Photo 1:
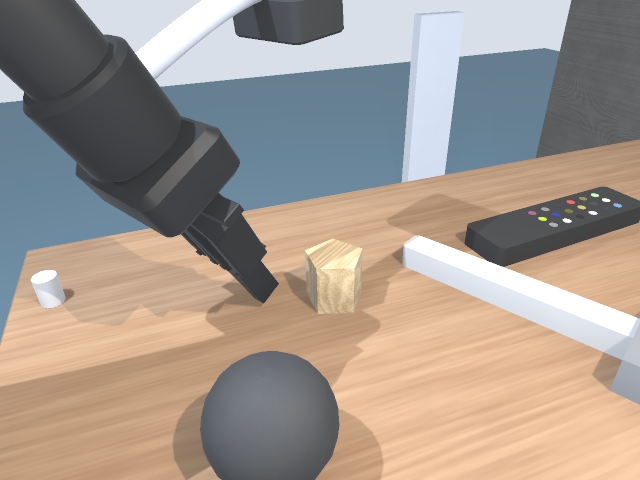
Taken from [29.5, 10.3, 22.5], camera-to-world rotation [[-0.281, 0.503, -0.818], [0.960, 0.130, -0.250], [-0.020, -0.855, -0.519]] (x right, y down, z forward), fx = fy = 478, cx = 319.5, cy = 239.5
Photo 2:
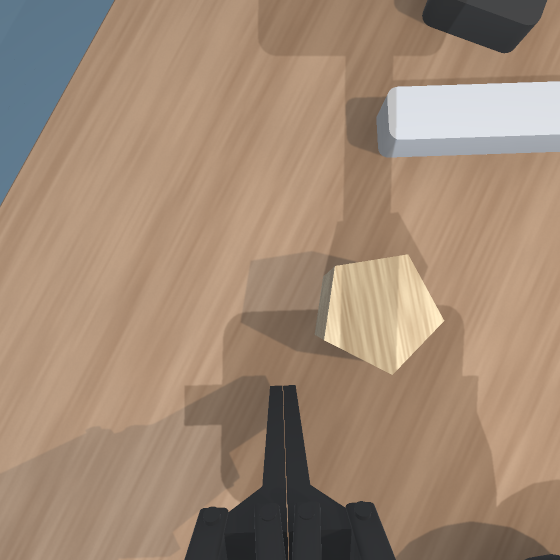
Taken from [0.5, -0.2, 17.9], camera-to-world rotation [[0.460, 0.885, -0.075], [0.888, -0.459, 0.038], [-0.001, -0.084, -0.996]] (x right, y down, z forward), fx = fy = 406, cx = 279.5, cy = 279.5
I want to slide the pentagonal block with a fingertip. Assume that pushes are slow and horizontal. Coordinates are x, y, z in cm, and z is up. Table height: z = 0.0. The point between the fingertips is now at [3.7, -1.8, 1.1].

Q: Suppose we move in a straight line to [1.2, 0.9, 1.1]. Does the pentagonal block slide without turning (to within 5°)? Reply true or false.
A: false

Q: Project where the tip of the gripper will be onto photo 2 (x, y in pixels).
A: [313, 317]
